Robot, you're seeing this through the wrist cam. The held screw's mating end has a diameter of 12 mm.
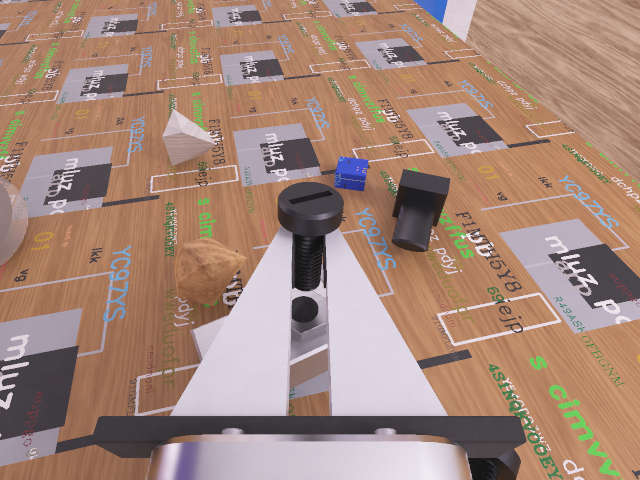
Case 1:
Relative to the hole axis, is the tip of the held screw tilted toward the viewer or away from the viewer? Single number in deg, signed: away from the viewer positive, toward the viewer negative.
-9
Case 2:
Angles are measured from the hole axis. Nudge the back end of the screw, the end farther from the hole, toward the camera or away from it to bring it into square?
Toward the camera
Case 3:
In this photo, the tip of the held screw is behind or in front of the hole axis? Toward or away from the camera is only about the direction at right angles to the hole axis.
behind
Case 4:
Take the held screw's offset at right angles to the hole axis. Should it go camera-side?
Yes.
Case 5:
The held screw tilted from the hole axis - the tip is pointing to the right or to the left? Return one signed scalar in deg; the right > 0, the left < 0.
-3
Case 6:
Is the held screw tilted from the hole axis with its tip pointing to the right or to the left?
left
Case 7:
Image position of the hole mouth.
[303, 309]
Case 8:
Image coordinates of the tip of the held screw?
[305, 281]
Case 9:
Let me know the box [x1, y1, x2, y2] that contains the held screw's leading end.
[291, 271, 319, 292]
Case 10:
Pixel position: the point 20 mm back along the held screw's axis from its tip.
[308, 243]
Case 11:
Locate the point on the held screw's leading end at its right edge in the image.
[319, 281]
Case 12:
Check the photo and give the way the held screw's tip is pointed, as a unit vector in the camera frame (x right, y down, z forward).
[-0.05, 0.78, 0.63]
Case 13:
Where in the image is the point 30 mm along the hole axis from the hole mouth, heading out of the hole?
[302, 265]
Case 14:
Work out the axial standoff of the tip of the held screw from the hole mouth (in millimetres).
15.6
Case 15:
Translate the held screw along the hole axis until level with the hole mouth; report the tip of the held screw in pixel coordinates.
[305, 302]
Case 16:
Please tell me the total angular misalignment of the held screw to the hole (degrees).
9
